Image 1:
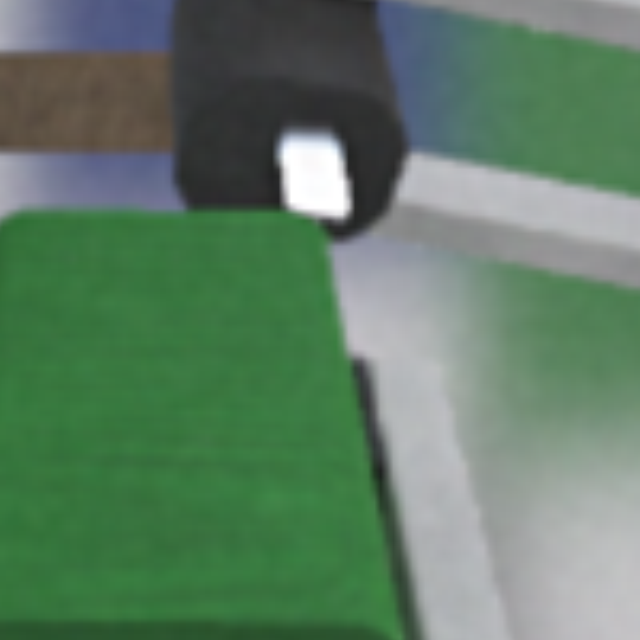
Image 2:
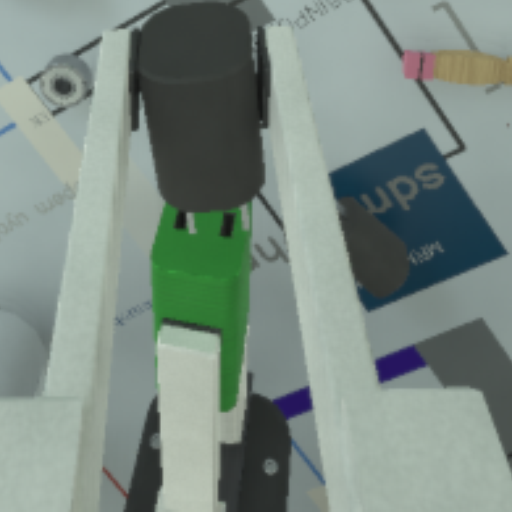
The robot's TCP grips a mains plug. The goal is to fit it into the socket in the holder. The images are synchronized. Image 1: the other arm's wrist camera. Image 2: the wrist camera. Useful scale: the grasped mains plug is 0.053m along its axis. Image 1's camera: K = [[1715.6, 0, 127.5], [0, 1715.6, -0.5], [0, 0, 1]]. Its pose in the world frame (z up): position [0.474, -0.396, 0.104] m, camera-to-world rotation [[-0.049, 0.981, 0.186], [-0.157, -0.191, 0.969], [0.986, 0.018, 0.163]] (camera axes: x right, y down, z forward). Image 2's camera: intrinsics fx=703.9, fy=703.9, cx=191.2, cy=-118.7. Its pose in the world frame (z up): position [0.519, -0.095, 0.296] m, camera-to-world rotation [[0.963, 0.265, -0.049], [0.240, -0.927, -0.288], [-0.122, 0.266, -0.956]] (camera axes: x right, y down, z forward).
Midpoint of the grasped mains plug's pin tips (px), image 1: (304, 260)
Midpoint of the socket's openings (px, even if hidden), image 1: (162, 312)
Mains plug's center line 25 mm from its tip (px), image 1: (286, 133)
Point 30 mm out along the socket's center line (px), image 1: (159, 165)
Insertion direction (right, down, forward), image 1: [-0.01, 0.41, -0.91]
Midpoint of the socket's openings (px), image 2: (204, 220)
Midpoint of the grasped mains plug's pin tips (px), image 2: (219, 221)
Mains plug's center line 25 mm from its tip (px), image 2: (208, 139)
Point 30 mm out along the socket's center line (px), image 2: (204, 136)
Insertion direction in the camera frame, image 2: [0.01, 0.91, 0.41]
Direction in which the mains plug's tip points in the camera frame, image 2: [0.12, 0.92, 0.38]
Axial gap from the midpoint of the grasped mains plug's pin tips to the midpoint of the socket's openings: 20.2 mm
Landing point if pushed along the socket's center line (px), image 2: (218, 279)
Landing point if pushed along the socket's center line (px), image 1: (321, 368)

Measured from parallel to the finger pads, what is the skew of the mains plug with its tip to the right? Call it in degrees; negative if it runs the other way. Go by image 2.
6

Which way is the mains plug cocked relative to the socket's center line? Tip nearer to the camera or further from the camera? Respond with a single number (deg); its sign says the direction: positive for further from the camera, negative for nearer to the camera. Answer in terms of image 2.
-1

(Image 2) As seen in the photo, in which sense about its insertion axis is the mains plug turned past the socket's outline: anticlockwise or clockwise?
anticlockwise

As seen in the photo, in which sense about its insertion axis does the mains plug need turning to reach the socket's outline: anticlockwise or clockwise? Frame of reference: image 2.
clockwise

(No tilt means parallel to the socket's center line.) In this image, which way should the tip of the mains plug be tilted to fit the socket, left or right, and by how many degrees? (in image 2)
Left, 6 degrees

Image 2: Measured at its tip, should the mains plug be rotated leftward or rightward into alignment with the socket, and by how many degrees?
Leftward, 6°

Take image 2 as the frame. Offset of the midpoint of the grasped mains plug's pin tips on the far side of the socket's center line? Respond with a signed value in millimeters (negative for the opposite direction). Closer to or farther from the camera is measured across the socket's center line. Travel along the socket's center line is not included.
-17.3

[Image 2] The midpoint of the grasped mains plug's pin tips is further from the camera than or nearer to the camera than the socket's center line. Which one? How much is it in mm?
17.3 mm nearer

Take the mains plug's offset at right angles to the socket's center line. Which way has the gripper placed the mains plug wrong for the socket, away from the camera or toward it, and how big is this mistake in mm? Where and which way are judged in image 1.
Away from the camera, 8.4 mm.

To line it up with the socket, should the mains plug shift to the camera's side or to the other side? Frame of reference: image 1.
the camera's side
